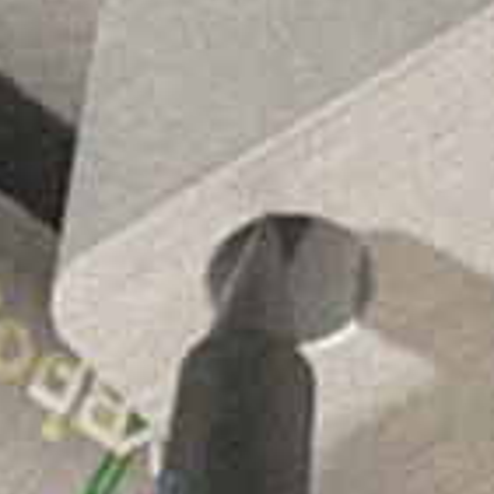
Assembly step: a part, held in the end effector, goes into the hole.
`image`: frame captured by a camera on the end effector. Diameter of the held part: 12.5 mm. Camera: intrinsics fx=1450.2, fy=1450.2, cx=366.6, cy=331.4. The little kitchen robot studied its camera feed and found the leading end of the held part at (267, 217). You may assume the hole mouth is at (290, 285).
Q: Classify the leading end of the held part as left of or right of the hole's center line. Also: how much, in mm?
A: Left, 2.2 mm

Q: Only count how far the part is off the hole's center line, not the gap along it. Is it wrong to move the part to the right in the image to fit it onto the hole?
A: No

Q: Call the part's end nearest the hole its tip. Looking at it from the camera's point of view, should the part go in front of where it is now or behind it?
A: behind

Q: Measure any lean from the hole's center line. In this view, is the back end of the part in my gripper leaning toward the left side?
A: Yes

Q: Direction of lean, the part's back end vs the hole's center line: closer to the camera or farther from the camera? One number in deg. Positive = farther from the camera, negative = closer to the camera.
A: 0

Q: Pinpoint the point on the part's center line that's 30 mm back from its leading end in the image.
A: (244, 406)

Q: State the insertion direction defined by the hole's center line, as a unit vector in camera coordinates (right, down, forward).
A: [-0.07, -0.61, 0.79]

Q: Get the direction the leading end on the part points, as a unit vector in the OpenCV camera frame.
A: [0.01, -0.61, 0.79]

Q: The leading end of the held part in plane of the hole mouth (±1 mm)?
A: Yes

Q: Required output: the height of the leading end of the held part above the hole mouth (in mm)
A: 0.2 mm

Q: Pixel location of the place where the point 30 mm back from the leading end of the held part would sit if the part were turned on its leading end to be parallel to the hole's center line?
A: (273, 405)

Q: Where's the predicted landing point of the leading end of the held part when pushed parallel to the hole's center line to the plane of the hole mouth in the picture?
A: (267, 216)
